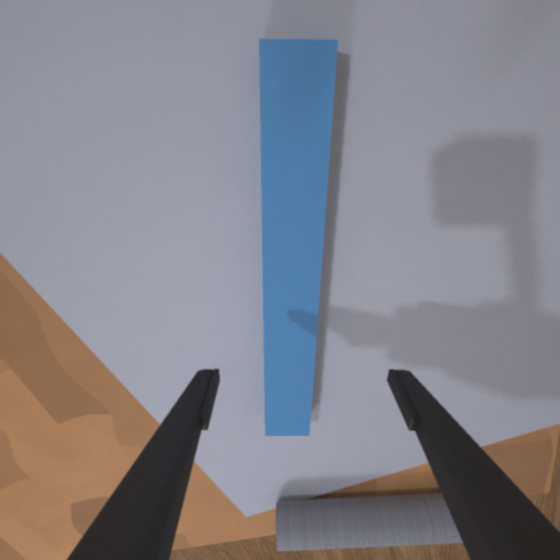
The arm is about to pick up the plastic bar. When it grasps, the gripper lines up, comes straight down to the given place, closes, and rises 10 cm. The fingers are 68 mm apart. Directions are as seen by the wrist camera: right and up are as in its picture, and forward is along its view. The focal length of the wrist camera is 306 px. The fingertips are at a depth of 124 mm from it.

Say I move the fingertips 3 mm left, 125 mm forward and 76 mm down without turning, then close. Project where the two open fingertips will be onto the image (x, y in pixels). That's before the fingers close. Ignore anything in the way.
(246, 419) and (330, 419)

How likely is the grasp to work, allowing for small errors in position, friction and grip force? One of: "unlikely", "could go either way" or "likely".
likely
